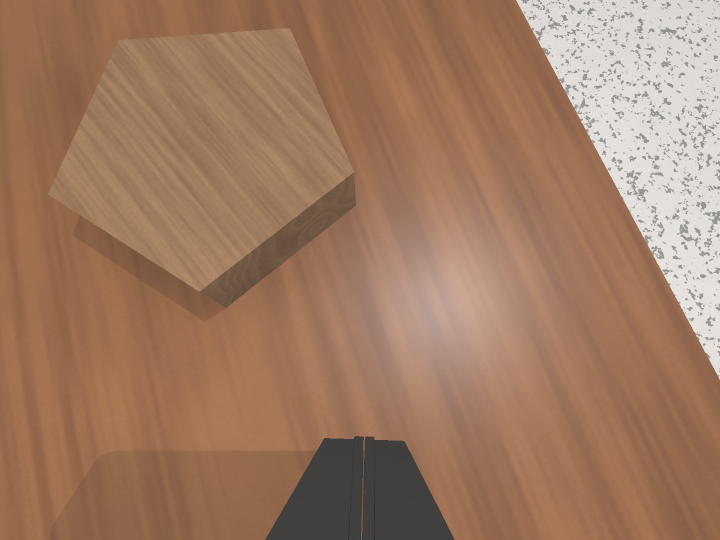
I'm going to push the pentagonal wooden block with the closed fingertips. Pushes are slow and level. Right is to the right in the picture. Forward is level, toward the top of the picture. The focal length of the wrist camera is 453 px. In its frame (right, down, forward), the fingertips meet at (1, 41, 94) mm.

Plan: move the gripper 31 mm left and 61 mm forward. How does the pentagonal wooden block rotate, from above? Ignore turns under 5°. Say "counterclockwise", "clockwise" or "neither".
neither

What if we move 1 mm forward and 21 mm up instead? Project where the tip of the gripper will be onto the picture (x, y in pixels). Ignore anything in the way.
(362, 482)

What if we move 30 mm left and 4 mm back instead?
(218, 488)

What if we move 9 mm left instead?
(322, 467)
